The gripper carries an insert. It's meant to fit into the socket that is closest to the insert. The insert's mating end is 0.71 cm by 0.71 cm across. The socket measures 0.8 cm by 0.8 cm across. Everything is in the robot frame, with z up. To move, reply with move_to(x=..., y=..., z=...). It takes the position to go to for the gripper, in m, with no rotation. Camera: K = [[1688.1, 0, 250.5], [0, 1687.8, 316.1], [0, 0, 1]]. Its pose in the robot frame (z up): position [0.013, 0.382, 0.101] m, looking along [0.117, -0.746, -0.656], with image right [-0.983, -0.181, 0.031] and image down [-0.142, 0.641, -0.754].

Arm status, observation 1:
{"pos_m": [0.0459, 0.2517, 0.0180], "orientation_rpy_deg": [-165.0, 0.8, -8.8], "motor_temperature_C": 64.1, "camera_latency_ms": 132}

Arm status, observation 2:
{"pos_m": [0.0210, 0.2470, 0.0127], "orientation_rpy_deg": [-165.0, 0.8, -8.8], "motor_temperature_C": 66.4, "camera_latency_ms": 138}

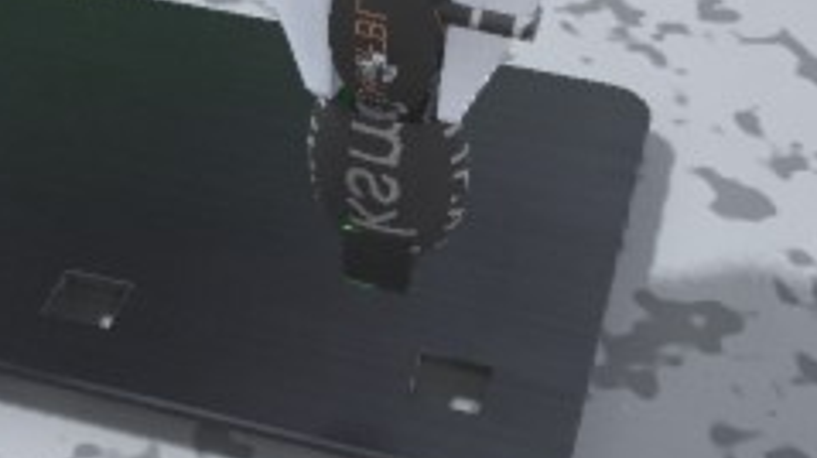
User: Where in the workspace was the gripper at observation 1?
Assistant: [0.0459, 0.2517, 0.0180]

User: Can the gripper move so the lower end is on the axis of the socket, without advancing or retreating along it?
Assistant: move_to(x=0.0123, y=0.2477, z=0.0127)
